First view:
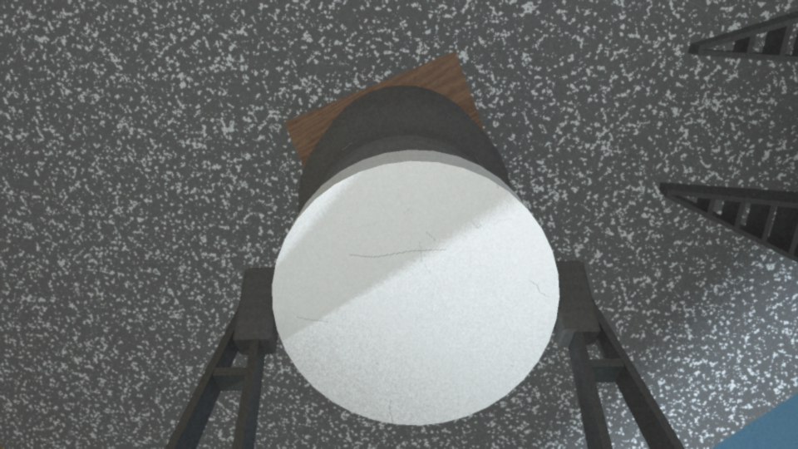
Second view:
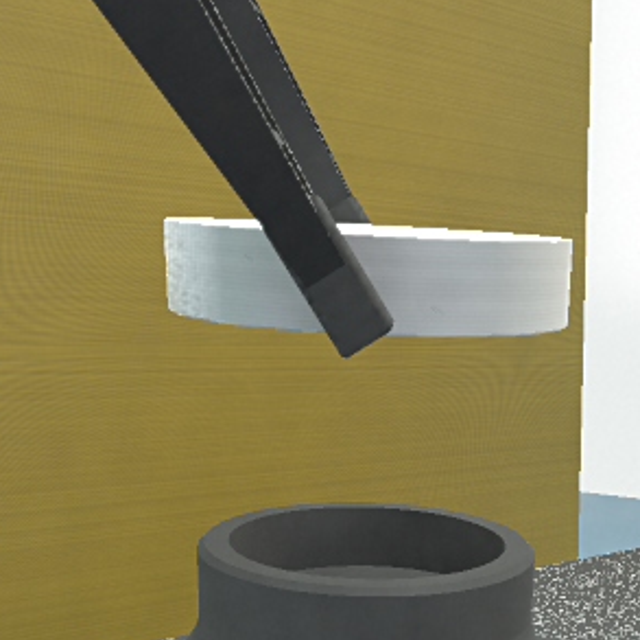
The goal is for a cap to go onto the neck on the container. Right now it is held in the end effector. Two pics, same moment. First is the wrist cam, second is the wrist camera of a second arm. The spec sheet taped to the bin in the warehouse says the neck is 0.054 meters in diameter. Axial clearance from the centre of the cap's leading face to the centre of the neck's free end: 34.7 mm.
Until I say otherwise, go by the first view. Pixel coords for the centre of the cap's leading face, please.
(414, 279)
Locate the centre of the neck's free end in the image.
(406, 233)
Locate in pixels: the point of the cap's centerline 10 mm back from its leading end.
(415, 298)
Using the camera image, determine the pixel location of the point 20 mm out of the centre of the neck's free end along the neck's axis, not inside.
(407, 257)
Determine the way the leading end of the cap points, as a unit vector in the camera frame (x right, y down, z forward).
[0.00, -0.30, 0.95]
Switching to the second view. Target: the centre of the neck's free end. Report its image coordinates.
(368, 539)
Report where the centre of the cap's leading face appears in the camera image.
(371, 315)
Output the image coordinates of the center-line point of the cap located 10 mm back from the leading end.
(372, 244)
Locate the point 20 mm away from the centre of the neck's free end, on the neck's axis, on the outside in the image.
(370, 413)
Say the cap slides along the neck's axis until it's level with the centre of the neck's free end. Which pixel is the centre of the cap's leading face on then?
(369, 541)
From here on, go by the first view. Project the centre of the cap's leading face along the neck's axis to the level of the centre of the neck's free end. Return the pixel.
(410, 232)
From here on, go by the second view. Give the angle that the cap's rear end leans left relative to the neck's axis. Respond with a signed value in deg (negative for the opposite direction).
0
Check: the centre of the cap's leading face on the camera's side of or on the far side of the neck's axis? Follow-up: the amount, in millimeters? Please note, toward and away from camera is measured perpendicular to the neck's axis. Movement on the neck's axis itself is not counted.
camera's side, 1 mm
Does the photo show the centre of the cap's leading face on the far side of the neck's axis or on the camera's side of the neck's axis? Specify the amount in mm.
camera's side, 1 mm
